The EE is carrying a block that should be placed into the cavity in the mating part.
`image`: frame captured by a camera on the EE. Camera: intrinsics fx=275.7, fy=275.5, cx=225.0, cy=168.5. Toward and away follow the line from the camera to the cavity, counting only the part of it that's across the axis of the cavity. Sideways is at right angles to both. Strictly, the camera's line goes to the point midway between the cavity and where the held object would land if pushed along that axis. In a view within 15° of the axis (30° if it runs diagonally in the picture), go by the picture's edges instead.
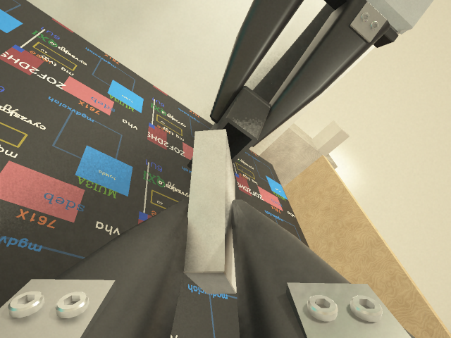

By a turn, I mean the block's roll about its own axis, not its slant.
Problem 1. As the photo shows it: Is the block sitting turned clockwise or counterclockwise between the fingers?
Counterclockwise

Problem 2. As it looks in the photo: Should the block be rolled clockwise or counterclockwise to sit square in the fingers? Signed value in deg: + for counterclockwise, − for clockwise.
-8

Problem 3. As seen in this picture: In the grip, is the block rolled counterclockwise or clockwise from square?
Counterclockwise

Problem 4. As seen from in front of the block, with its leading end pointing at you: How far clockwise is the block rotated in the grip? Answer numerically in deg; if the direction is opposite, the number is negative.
8
